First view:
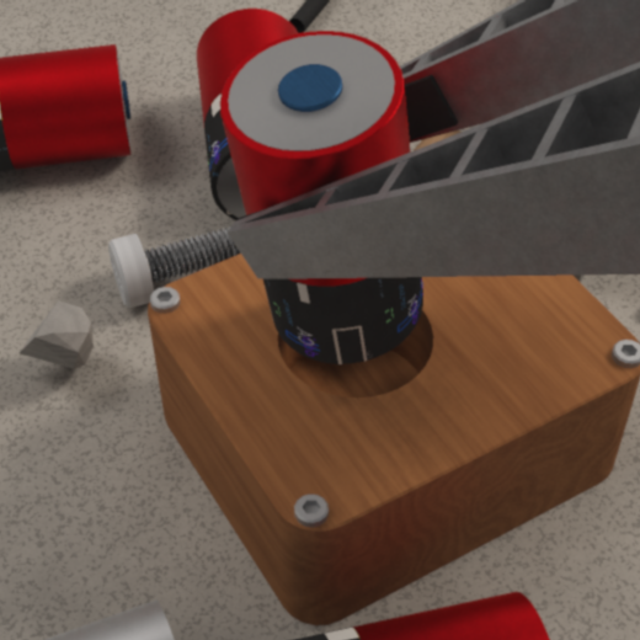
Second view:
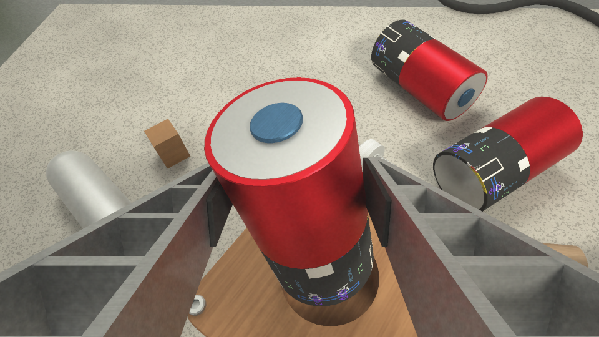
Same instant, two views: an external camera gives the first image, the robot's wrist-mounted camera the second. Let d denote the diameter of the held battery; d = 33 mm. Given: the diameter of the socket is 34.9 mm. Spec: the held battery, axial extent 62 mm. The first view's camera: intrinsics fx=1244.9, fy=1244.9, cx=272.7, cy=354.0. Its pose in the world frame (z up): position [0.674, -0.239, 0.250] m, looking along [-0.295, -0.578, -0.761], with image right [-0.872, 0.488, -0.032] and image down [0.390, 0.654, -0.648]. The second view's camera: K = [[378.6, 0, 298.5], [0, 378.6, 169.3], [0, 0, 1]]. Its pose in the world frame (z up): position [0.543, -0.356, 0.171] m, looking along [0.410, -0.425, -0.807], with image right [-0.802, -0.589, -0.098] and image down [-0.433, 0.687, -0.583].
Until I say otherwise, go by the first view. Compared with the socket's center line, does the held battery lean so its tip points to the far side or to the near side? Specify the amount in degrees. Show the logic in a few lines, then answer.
Tip at [347, 303]
50 mm back along its center line: [318, 135]
If it were straight, that would be at [350, 120]
The difference has a component of 13.4 px to the near side
At about 3.48 px/mm, that's 13.4 / 3.48 = 3.9 mm
Its rear end leans asin(3.9 / 50) = 4° that way, so its tip points to the far side
Answer: far side, 4 degrees
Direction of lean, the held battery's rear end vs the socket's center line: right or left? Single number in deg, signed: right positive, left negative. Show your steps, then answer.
Tip at [347, 303]
50 mm back along its center line: [318, 135]
If it were straight, that would be at [350, 120]
The difference has a component of 31.8 px left
At about 5.41 px/mm, that's 31.8 / 5.41 = 5.9 mm
Its rear end leans asin(5.9 / 50) = 7° that way, so its tip points right
Answer: -7
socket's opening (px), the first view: [355, 336]
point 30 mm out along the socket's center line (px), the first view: [357, 240]
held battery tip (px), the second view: [323, 257]
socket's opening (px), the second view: [329, 274]
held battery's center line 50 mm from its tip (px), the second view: [288, 158]
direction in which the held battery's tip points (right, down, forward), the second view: [0.21, 0.64, 0.74]
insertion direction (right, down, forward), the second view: [0.10, 0.58, 0.81]
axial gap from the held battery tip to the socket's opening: 11.9 mm
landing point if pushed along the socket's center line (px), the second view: [324, 270]
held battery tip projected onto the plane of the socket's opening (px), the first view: [346, 339]
